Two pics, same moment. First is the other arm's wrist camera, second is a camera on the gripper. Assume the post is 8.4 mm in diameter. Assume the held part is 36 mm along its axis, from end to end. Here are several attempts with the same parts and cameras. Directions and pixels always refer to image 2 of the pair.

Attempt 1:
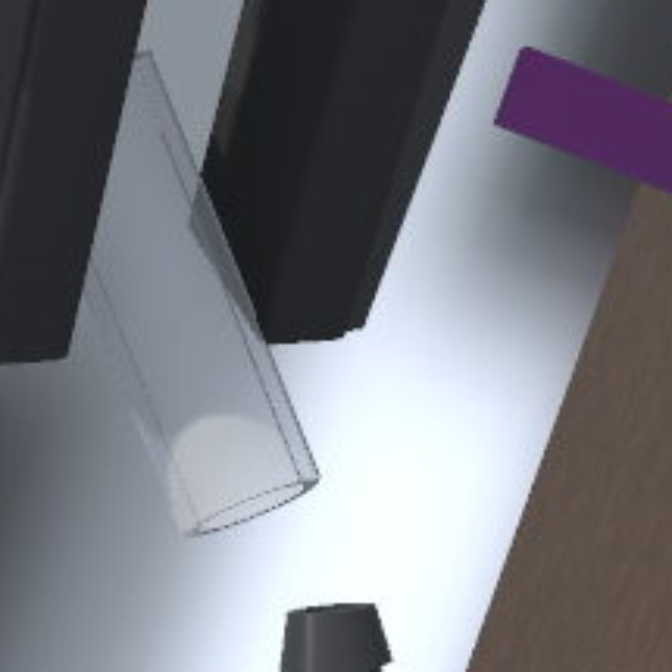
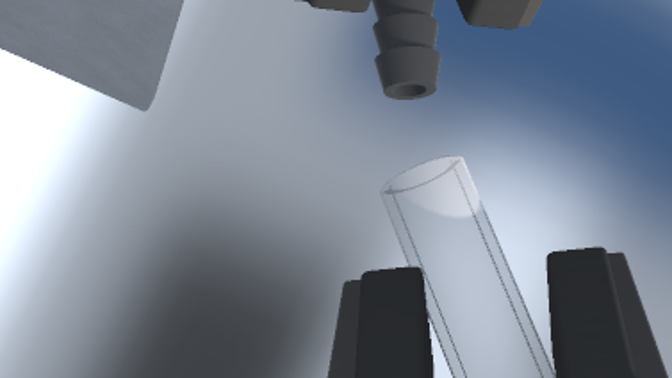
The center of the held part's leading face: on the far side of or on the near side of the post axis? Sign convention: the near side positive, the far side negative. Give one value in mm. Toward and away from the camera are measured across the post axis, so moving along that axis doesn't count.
-11.7
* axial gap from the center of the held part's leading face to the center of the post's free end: 7.4 mm

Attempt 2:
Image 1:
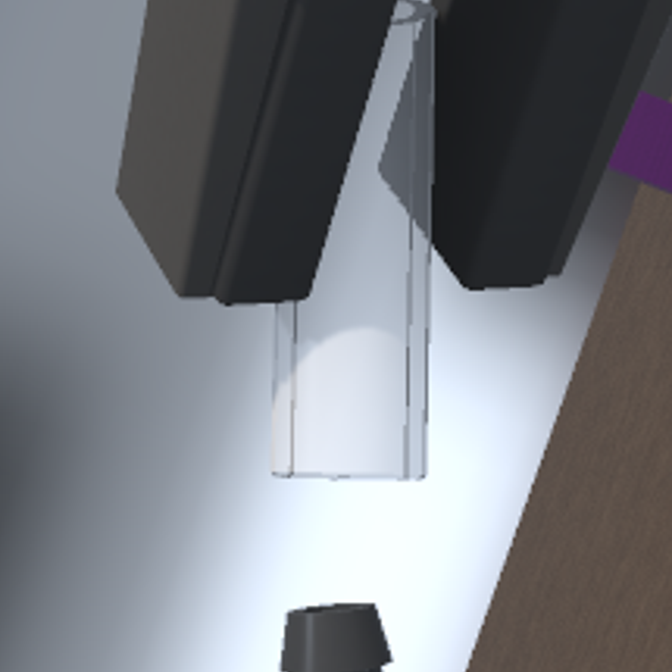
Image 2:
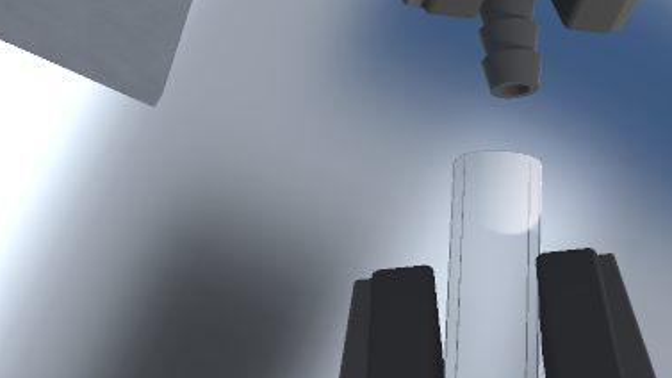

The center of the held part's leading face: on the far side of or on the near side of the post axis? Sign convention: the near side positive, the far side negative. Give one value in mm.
-1.5
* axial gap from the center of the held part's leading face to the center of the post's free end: 9.3 mm

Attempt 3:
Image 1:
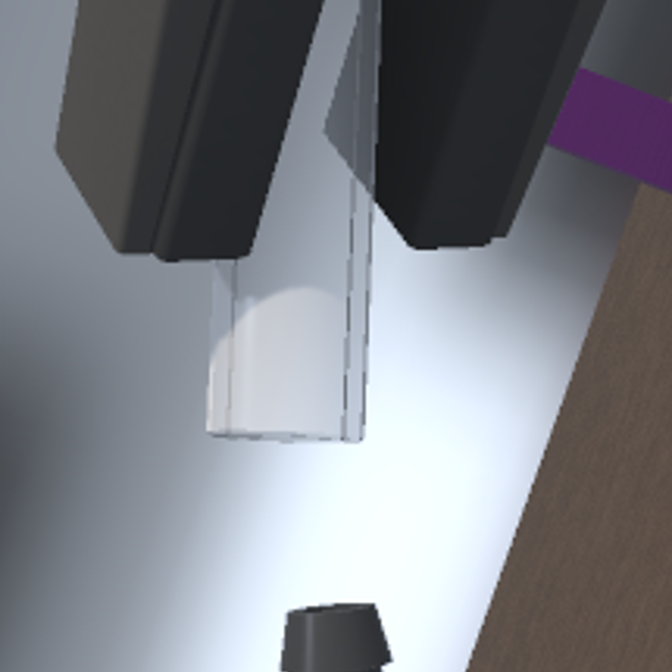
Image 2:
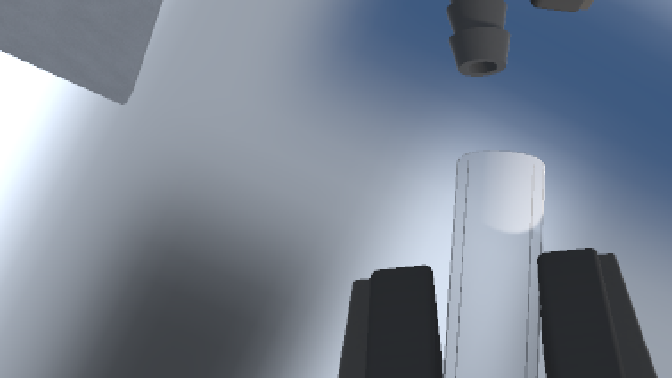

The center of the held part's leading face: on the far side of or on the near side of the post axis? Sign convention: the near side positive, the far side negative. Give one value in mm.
-2.4
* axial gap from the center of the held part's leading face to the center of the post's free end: 12.7 mm

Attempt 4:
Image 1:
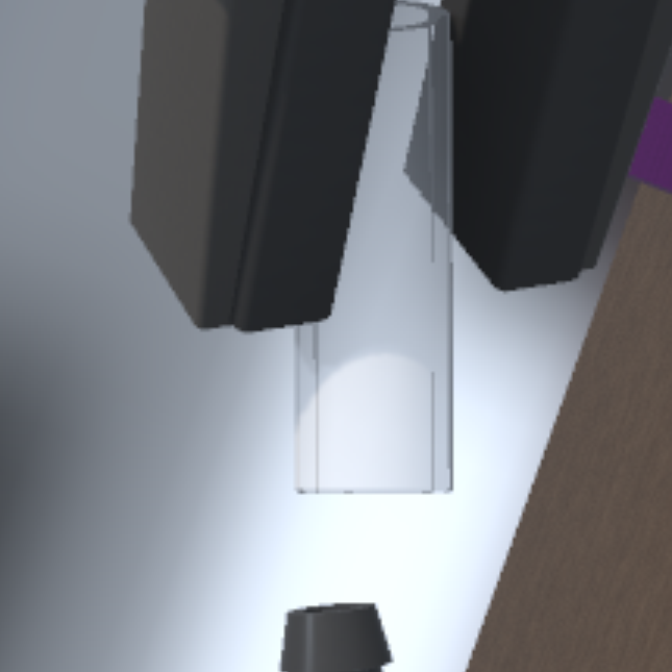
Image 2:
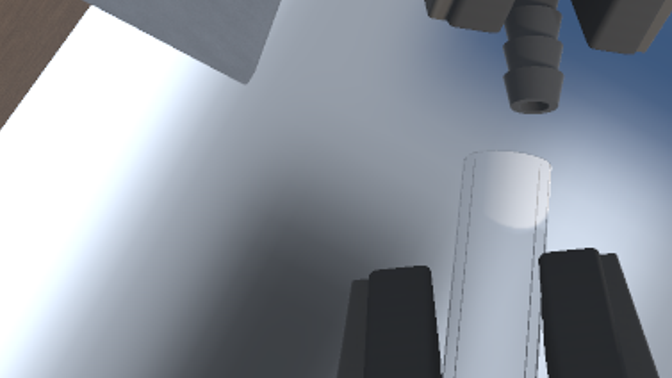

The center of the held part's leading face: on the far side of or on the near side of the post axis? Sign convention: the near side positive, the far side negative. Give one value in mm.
1.3
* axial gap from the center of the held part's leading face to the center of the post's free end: 8.1 mm

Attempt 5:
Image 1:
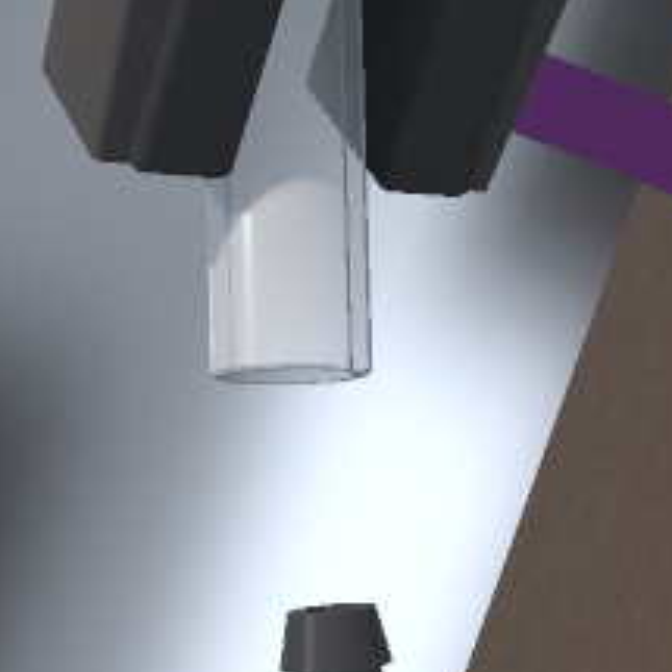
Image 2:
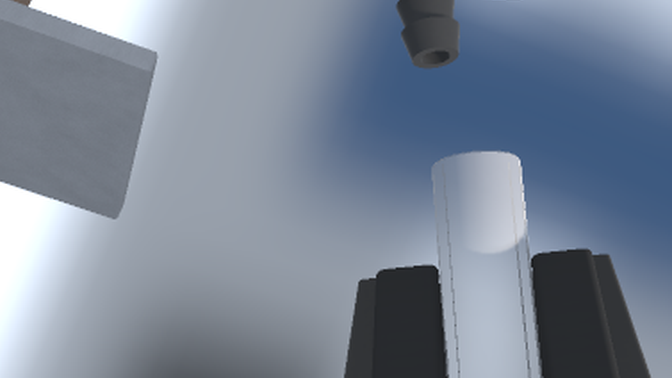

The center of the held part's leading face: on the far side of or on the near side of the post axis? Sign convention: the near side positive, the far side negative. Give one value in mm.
2.0
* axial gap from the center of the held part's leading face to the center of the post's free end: 17.2 mm

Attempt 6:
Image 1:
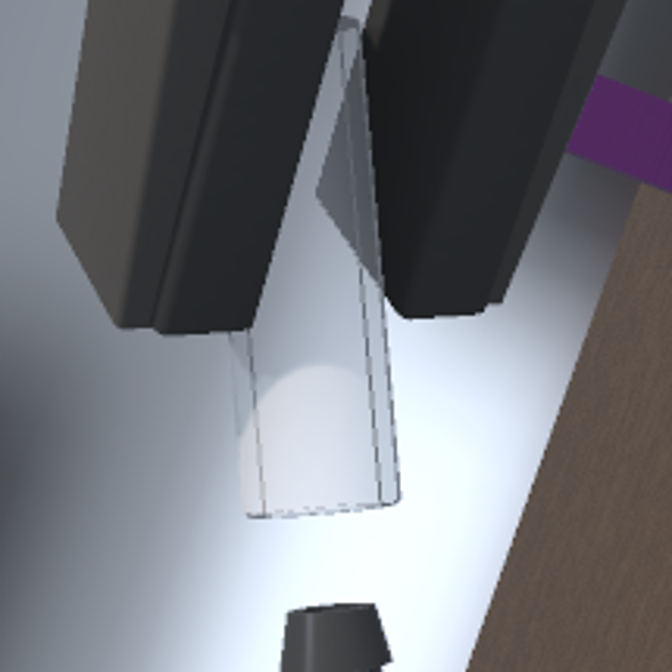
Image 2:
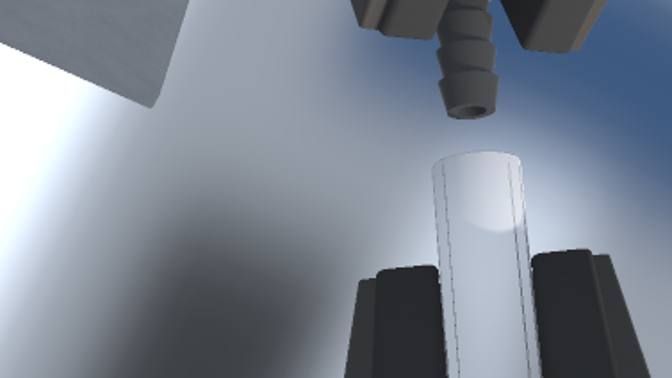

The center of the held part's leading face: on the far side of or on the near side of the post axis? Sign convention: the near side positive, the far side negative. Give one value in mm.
0.0
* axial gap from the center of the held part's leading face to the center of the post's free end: 7.2 mm
